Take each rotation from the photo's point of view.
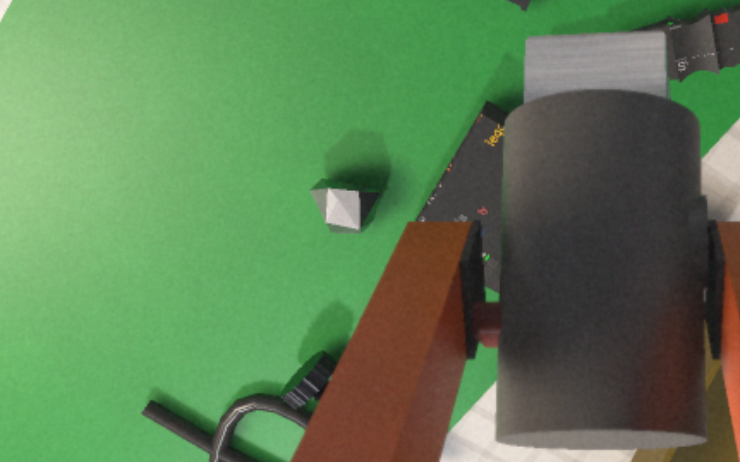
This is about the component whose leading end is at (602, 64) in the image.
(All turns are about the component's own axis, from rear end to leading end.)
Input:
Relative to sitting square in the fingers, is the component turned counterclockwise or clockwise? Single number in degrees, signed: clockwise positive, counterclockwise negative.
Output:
-5
